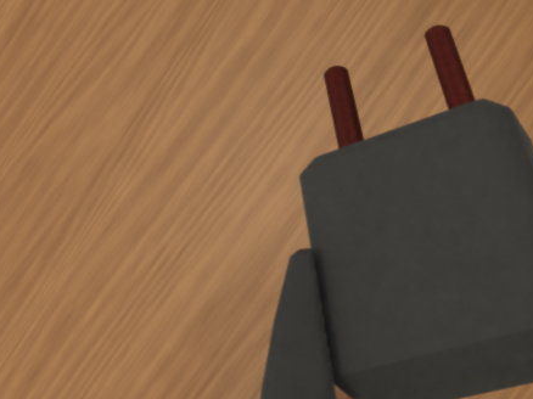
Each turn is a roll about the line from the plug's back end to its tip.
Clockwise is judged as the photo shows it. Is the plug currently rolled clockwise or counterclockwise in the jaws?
counterclockwise
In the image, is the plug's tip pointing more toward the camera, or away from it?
away
